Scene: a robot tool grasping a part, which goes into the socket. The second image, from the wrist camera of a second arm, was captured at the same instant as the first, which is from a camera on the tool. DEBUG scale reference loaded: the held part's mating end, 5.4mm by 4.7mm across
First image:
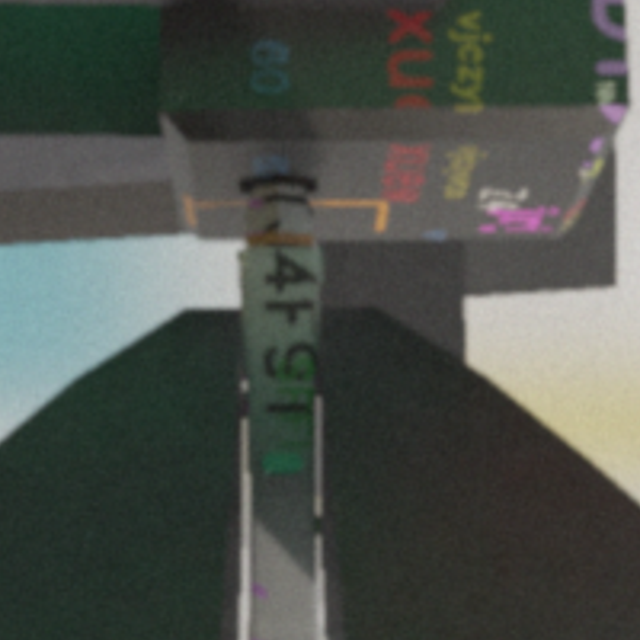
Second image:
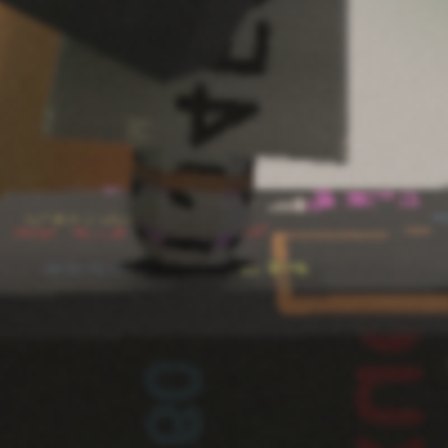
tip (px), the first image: [278, 190]
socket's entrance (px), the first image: [278, 186]
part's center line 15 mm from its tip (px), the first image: [281, 408]
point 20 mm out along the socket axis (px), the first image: [281, 473]
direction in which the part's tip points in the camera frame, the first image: [-0.01, -0.99, 0.12]
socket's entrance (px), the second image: [186, 264]
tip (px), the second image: [185, 257]
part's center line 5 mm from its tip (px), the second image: [196, 144]
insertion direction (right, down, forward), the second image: [0.01, 0.97, 0.23]
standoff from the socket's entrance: 0.4 mm
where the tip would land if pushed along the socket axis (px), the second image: [185, 264]
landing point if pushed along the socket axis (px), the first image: [278, 185]

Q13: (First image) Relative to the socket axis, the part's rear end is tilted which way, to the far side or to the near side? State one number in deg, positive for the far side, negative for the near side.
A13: 6

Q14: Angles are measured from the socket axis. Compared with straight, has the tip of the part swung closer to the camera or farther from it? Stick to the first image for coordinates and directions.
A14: closer
